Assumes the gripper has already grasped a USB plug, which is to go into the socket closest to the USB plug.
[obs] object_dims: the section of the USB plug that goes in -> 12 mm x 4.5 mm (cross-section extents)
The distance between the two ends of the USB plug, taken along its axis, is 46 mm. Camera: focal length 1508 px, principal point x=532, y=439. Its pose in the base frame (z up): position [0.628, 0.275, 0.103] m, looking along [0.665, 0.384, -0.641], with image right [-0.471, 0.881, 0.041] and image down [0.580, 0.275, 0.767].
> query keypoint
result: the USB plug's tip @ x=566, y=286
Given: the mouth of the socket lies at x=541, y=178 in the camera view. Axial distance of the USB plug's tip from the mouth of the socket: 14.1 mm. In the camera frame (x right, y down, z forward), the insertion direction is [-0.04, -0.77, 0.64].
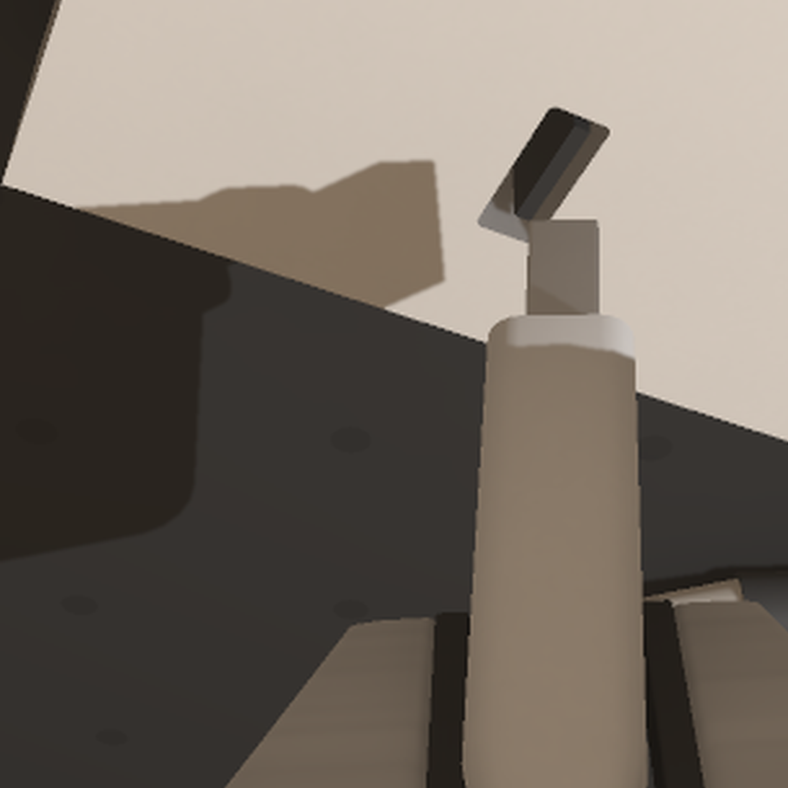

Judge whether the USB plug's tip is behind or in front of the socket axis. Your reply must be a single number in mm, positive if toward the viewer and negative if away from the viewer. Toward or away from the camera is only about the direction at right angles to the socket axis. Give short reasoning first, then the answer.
Tip at x=566, y=286, socket at x=541, y=178
Gap along the axis ≈ 14.1 mm
Pushed straight in, it lands at x=555, y=150
Its miss has a component of 26.1 px toward the viewer
Scale that way ≈ 10.53 px/mm
Offset = 26.1 / 10.53 = 2.5 mm
Answer: 2.5

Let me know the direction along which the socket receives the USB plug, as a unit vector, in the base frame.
[0.00, 0.00, -1.00]

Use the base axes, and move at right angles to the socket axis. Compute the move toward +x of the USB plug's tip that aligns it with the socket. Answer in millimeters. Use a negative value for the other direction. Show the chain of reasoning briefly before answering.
Move to the right ≈ -1.2 mm, along [-0.53, 0.85, 0.00]
Move away from the viewer ≈ 2.5 mm, along [0.85, 0.53, 0.00]
x: -1.2 × -0.53 + 2.5 × 0.85 = 2.8 mm
Answer: 2.8

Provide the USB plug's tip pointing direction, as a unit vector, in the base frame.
[-0.01, 0.07, -1.00]

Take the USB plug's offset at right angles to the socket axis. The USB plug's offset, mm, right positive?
1.2 mm

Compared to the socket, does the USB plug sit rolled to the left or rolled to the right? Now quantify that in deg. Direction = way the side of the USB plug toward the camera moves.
left, 30°

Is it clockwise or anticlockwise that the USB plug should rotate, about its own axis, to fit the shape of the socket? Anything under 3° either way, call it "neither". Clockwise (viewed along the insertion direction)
clockwise

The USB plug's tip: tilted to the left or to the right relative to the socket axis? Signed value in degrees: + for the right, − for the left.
4

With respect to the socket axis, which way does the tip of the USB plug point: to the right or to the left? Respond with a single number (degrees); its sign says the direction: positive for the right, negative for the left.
4

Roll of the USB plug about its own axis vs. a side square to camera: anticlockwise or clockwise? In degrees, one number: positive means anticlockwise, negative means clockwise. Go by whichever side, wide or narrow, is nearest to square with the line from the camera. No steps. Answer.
2

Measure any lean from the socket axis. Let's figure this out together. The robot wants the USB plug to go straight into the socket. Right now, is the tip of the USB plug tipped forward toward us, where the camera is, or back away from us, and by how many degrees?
Back away from us, 2 degrees.

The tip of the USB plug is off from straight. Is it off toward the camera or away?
away
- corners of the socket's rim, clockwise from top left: x=551, y=104, x=613, y=129, x=532, y=245, x=474, y=224
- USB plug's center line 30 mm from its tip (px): x=561, y=663
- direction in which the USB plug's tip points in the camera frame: [0.02, -0.75, 0.66]
